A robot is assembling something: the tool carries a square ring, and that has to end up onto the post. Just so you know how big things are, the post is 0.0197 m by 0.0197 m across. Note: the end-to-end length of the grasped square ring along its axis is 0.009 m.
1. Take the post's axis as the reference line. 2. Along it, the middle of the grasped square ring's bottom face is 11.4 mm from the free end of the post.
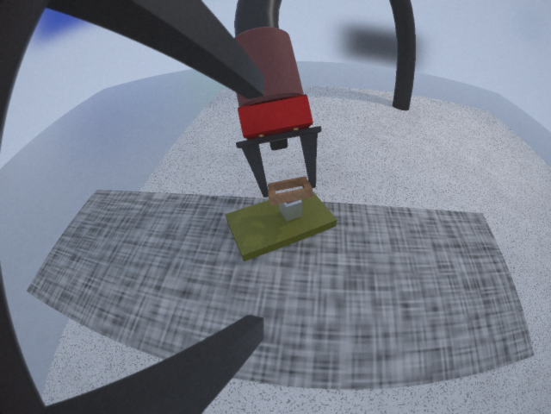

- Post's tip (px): (290, 197)
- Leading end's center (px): (289, 193)
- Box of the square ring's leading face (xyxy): [269, 183, 313, 205]
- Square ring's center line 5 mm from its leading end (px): (289, 189)
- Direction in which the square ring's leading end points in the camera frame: [0.19, 0.90, 0.40]
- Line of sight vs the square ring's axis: 69°
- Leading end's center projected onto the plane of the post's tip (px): (290, 201)
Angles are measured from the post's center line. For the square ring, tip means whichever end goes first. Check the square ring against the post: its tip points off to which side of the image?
Right
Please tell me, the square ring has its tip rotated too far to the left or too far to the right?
Too far to the right.
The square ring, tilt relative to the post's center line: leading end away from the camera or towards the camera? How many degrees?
Towards, 19°
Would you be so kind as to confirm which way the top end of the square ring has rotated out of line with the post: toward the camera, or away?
Away
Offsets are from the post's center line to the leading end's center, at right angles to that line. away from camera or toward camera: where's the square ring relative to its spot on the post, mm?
toward camera, 6 mm
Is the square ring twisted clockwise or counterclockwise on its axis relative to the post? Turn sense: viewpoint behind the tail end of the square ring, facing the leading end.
Clockwise
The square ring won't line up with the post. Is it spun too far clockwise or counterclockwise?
It's spun 18° too far clockwise.
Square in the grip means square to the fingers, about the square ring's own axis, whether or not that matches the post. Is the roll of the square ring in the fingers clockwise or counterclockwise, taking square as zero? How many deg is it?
0°
